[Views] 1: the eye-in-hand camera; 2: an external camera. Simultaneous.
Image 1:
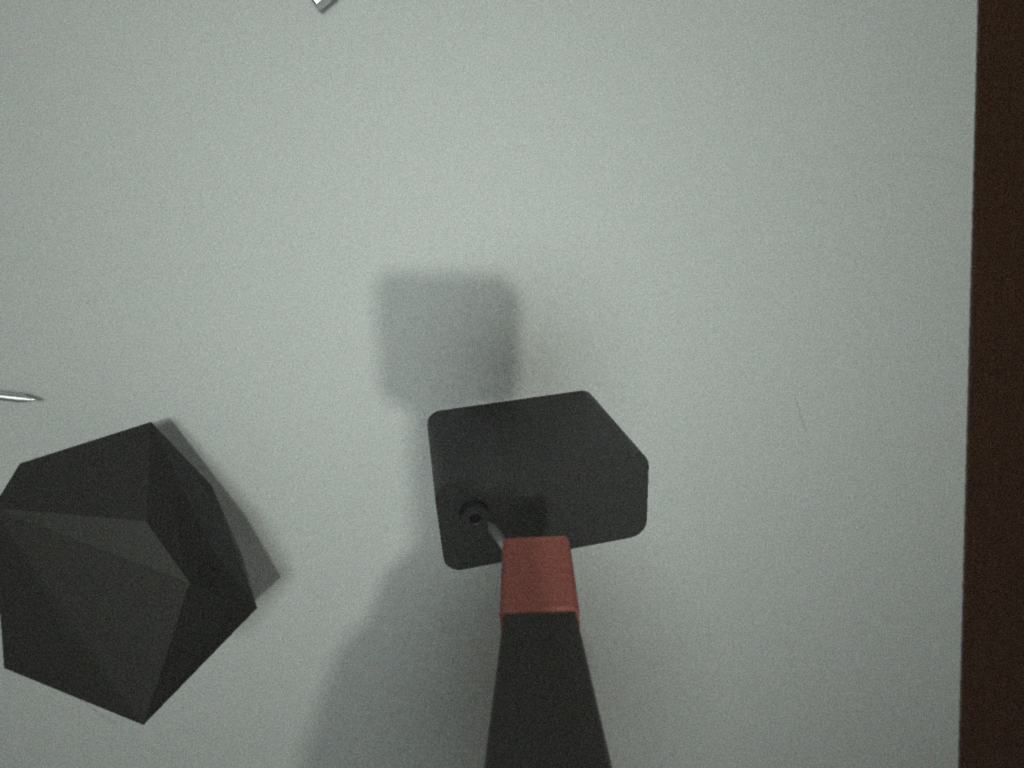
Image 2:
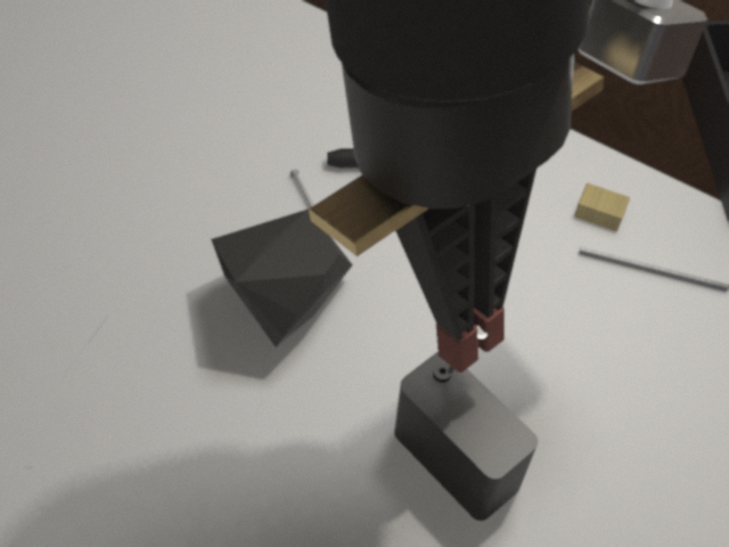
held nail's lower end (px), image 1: (487, 521)
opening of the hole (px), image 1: (475, 519)
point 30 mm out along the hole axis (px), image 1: (495, 609)
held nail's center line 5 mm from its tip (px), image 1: (495, 531)
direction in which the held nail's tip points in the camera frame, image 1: [-0.39, -0.25, 0.88]
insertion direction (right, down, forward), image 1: [-0.20, -0.35, 0.91]
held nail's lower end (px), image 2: (447, 373)
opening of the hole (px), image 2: (442, 370)
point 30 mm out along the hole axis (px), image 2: (450, 332)
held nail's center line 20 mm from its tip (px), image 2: (463, 354)
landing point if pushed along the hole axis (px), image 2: (447, 375)
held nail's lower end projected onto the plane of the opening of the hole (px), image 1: (486, 517)
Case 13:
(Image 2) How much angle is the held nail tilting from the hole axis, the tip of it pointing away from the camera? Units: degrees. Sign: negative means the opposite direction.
4
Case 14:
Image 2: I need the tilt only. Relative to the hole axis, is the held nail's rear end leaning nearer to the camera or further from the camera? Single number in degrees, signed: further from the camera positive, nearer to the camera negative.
-4
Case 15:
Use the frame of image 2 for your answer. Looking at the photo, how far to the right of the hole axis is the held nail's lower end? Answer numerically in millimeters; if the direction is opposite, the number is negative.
2.3
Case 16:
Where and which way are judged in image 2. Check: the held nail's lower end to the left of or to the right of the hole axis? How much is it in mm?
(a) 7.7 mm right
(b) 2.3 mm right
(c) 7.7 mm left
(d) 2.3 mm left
b
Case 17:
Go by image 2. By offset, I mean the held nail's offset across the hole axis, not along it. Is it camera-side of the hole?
Yes.
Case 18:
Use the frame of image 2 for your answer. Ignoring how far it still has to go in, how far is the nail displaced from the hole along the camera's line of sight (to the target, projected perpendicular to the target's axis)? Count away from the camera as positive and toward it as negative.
-1.8 mm
